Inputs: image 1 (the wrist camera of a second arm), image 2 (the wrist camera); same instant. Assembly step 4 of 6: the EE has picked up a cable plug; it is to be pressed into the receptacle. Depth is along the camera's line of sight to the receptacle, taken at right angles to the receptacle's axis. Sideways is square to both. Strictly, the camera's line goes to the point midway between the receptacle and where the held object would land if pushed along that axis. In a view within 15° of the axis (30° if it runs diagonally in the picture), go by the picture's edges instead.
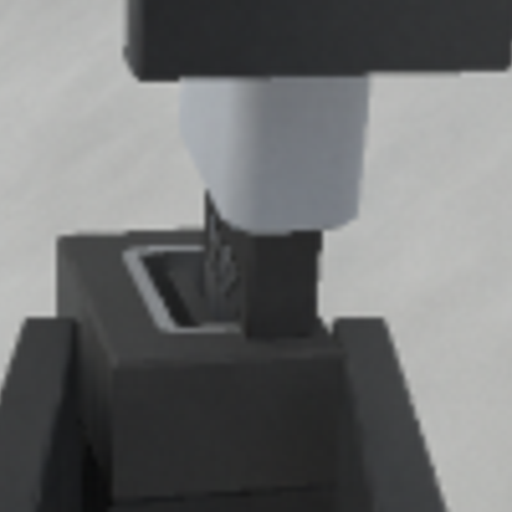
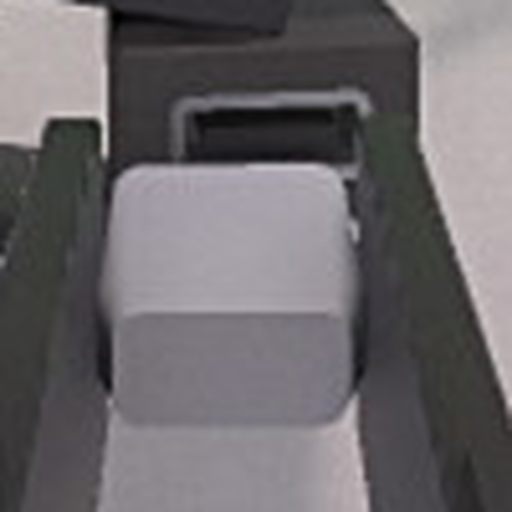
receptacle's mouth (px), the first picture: [192, 287]
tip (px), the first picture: [255, 292]
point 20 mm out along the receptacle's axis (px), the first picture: [199, 11]
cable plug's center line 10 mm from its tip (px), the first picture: [265, 159]
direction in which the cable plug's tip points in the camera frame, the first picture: [-0.06, 0.91, 0.40]
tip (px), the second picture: [228, 186]
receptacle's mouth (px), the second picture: [272, 137]
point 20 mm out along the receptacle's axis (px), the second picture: [307, 211]
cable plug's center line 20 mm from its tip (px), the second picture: [230, 269]
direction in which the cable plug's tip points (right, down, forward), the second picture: [0.01, -0.19, 0.98]
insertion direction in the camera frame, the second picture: [-0.10, -0.18, 0.98]
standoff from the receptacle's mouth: 0.9 mm
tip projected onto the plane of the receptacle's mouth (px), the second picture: [227, 183]
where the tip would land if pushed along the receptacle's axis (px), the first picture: [255, 303]

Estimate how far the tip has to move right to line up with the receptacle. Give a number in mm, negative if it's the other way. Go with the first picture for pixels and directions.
-4.5

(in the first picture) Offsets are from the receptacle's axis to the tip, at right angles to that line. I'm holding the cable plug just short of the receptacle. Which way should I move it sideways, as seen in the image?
Left.

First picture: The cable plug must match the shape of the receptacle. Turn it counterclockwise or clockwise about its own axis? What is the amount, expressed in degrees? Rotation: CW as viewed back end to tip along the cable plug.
0 deg

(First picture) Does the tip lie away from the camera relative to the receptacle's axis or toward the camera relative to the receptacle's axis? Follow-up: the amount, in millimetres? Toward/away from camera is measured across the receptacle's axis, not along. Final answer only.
toward, 2.7 mm

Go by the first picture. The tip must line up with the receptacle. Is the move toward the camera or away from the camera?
away

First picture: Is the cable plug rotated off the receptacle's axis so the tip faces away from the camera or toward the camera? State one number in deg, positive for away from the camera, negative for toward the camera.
+6

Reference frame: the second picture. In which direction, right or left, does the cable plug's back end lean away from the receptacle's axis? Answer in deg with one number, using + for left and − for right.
+6

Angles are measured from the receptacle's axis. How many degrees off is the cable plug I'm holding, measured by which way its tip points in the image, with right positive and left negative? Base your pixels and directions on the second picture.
6°
